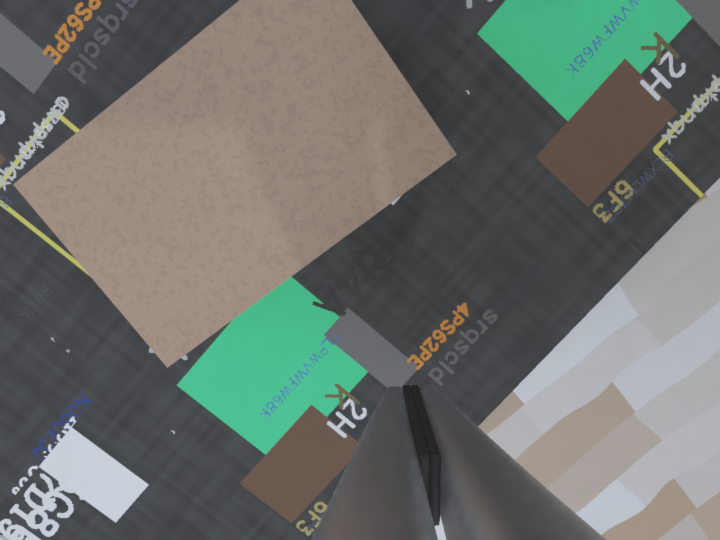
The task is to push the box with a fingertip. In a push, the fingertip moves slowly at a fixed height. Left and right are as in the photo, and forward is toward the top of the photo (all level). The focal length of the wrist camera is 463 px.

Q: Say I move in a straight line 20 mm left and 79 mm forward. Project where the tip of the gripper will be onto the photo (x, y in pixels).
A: (339, 132)

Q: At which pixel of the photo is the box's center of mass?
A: (254, 173)

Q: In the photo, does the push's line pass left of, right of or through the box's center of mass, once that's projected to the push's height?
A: Right of it

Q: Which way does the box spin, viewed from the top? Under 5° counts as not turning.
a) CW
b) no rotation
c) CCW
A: c

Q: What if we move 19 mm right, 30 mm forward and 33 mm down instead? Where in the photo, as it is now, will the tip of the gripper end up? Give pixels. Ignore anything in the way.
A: (453, 288)
